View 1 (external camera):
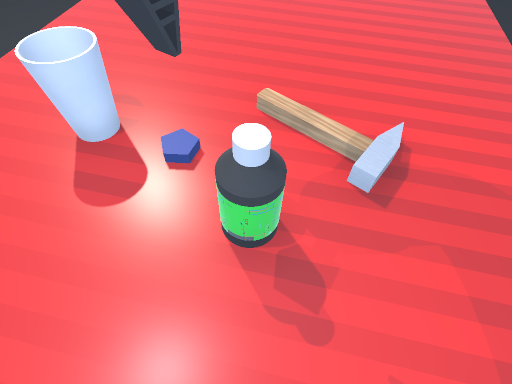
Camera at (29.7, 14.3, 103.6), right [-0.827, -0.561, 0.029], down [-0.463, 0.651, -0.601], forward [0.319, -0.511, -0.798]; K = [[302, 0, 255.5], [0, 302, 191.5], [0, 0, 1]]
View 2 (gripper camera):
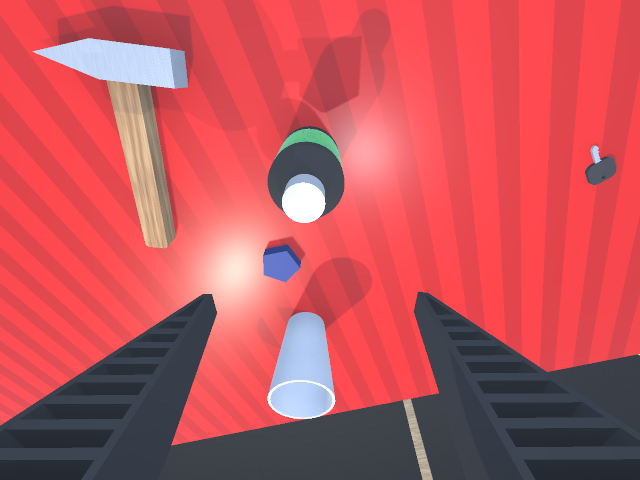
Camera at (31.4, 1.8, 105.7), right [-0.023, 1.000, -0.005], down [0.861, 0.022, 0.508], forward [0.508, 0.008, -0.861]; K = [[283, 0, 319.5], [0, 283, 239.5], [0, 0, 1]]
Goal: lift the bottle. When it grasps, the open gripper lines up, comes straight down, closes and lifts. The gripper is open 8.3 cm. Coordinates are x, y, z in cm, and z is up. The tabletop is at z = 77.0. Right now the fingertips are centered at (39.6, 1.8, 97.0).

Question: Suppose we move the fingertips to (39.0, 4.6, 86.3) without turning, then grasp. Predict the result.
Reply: A finger hits the bottle on the way in.

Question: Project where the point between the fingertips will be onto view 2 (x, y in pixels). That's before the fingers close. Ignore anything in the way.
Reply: (356, 196)
